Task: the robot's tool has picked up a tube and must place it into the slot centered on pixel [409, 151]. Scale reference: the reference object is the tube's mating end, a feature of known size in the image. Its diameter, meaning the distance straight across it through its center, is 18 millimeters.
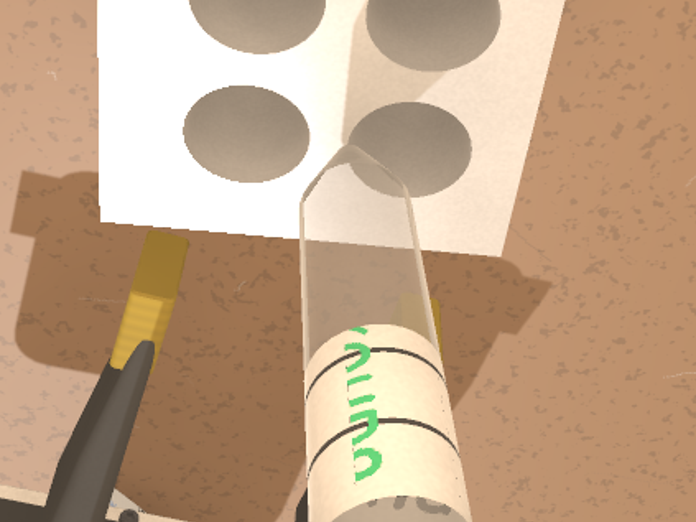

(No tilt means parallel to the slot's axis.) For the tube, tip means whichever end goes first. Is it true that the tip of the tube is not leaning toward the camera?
Yes

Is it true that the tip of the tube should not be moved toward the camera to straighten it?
No

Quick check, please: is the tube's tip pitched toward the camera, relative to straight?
No

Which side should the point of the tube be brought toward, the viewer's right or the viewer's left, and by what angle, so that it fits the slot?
The viewer's right, 5°

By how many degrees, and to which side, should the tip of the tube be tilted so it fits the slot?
5° to the right

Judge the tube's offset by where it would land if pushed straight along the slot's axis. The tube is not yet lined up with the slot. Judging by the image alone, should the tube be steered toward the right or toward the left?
Toward the right

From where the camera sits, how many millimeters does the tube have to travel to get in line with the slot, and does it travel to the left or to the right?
10 mm, to the right

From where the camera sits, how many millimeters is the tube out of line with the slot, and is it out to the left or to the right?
10 mm, to the left
